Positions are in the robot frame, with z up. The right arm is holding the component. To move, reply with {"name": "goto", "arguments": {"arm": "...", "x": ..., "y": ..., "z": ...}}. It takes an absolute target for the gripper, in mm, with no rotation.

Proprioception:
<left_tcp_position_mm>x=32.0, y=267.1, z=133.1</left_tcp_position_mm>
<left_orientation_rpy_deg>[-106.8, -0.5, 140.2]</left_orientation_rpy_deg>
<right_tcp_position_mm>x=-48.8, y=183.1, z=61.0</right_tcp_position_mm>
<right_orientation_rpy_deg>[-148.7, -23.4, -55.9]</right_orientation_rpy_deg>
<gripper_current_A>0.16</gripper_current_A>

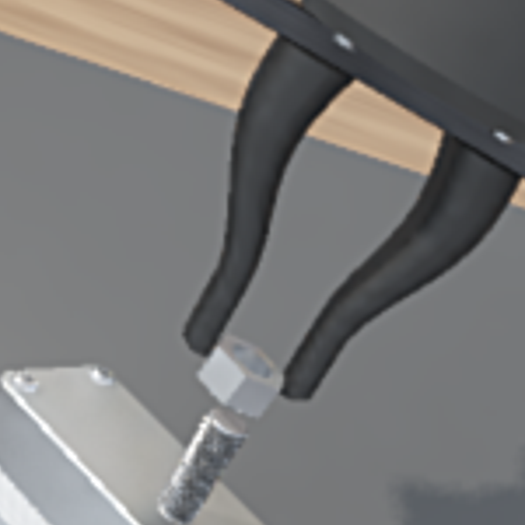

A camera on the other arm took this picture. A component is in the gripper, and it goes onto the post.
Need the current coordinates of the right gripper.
x=-48.8, y=183.1, z=61.0
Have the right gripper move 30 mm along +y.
{"name": "goto", "arguments": {"arm": "right", "x": -48.8, "y": 213.1, "z": 61.0}}
